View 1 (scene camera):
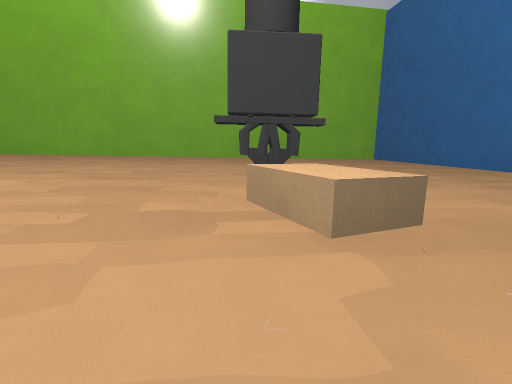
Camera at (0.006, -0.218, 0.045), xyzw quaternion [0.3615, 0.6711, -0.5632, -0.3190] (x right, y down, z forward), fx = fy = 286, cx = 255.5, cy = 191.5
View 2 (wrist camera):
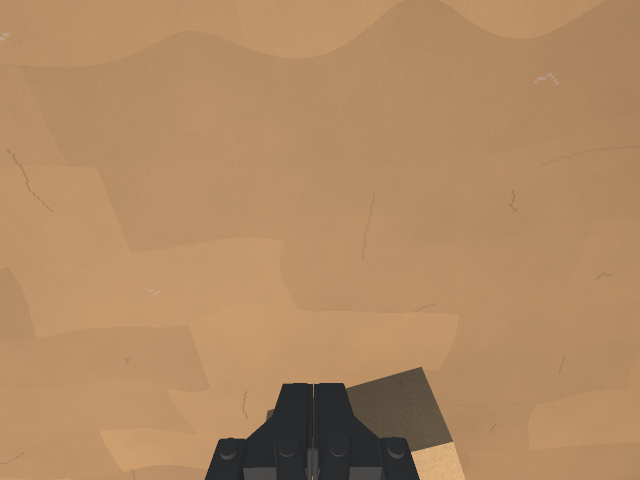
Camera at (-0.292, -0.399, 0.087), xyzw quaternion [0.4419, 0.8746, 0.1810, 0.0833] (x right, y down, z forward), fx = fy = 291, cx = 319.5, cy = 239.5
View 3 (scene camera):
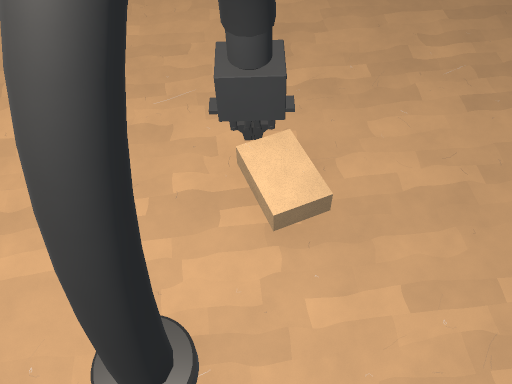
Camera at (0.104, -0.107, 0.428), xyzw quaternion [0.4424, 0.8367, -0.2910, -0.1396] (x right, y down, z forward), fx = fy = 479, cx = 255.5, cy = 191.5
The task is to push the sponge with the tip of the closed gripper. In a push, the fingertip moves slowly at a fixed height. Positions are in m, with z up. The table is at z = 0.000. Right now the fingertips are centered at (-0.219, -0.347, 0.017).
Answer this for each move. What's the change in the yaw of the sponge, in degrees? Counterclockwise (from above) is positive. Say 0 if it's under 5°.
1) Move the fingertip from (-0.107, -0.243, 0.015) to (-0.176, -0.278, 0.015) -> 0
